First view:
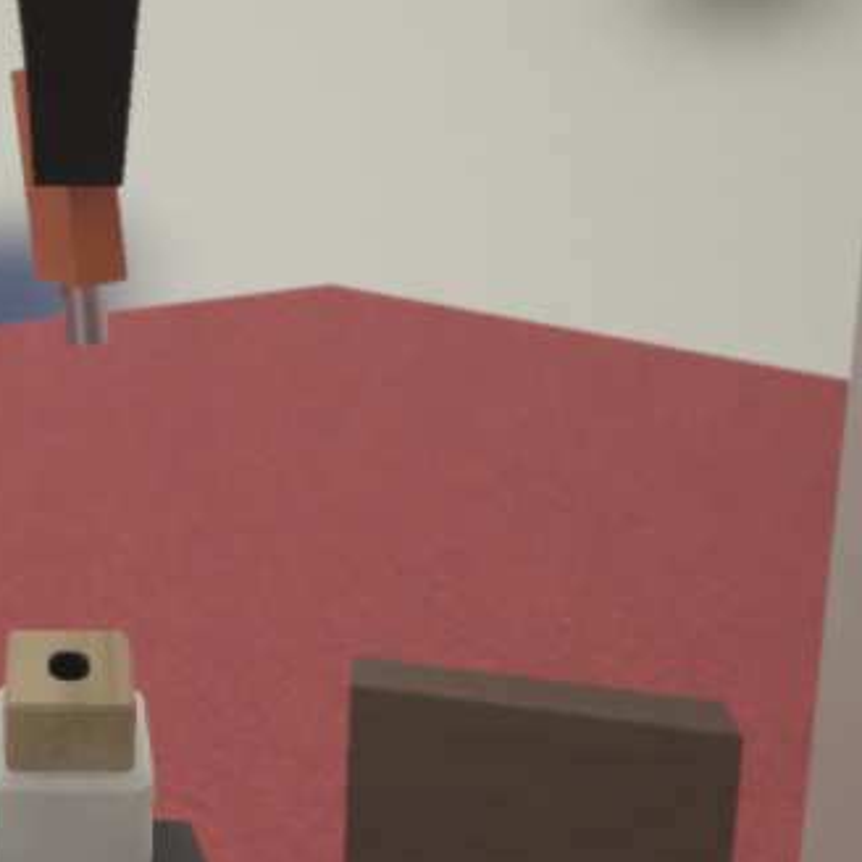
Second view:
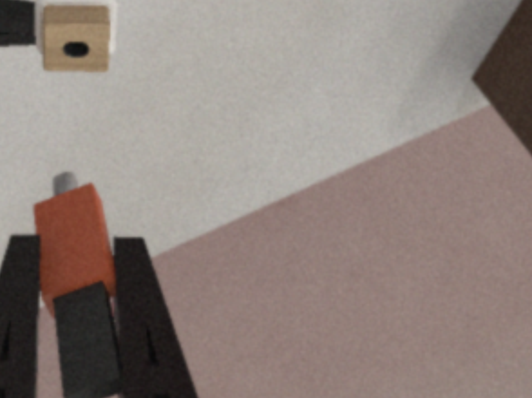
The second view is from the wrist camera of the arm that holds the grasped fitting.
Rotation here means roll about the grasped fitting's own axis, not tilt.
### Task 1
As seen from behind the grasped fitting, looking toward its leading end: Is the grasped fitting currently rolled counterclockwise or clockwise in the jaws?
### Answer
counterclockwise
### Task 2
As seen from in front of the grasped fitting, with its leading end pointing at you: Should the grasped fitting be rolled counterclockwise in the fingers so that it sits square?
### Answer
yes
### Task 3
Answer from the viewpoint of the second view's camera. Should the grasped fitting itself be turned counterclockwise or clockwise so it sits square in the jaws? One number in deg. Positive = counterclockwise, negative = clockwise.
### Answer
-23
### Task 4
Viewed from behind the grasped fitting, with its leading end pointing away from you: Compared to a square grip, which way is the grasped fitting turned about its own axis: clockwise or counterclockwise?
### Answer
counterclockwise
